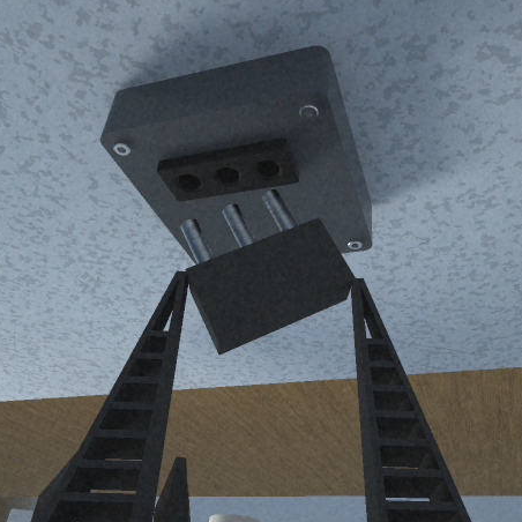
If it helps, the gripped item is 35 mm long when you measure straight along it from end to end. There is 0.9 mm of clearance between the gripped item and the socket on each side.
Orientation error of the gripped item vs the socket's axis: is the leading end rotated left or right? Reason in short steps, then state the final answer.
Leading end at [230, 209]
30 mm back along its center line: [278, 300]
If it were straight, that would be at [215, 305]
The difference has a component of 61.4 px right
At about 4.03 px/mm, that's 61.4 / 4.03 = 15.2 mm
Its rear end leans asin(15.2 / 30) = 30° that way, so its leading end points left
Answer: left
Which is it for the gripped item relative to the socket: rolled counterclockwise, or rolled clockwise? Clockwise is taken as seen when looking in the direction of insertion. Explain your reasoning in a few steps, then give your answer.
Across its leading end, its midline runs from [181, 227] to [277, 192]
Matched to the socket, that would run from [186, 235] to [275, 183]
So it's rolled about 20° clockwise
Answer: clockwise
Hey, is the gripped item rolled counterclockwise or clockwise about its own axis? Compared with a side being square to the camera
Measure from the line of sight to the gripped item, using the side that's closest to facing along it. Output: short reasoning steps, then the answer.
Across its leading end, its midline runs from [181, 227] to [277, 192]
Square to the camera, that would run from [184, 233] to [276, 185]
So it's rolled about 14° clockwise
Answer: clockwise
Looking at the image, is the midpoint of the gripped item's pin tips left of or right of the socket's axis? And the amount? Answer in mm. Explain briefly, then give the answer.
Leading end at [230, 209], socket at [227, 177]
Gap along the axis ≈ 10.9 mm
Pushed straight in, it lands at [235, 179]
Its miss has a component of 7.7 px right
Scale that way ≈ 3.57 px/mm
Offset = 7.7 / 3.57 = 2.2 mm
Answer: right, 2.2 mm
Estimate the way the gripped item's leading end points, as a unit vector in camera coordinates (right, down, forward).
[-0.44, -0.81, 0.39]
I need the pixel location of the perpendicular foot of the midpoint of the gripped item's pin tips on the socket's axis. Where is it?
[222, 207]
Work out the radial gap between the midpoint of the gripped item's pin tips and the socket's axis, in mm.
2.2 mm
